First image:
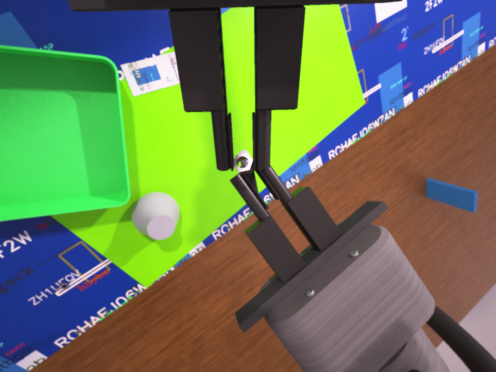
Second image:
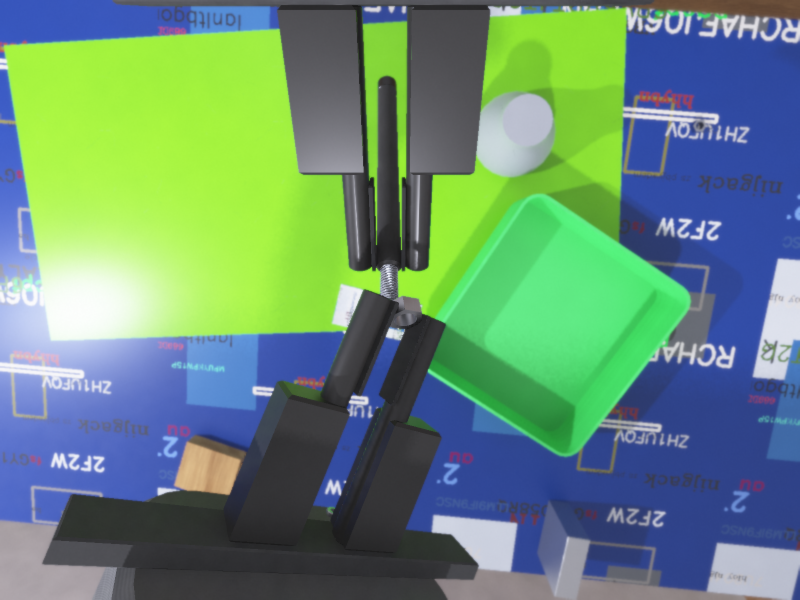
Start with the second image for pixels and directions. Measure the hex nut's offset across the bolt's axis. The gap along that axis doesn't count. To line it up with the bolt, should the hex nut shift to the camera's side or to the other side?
the other side

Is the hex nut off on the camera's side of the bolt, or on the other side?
the camera's side

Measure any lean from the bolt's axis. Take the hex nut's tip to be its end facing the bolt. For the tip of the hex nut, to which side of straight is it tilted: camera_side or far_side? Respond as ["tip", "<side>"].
["tip", "far_side"]

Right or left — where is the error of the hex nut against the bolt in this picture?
Right

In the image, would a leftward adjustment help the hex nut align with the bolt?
Yes

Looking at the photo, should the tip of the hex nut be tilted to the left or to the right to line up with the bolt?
To the right.

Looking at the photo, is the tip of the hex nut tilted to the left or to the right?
To the left.

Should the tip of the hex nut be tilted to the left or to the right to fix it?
The tip should be tilted to the right.
